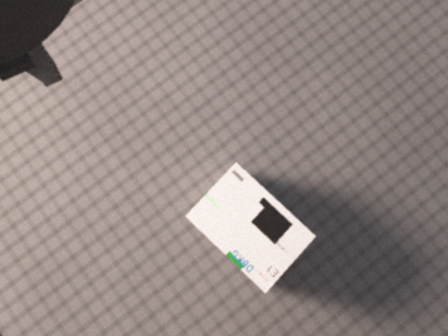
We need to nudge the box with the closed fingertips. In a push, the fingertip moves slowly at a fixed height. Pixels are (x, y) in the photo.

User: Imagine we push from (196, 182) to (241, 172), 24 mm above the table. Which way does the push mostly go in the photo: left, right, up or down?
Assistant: right

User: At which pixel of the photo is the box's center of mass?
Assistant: (250, 226)

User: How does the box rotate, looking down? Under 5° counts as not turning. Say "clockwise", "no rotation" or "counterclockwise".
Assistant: clockwise
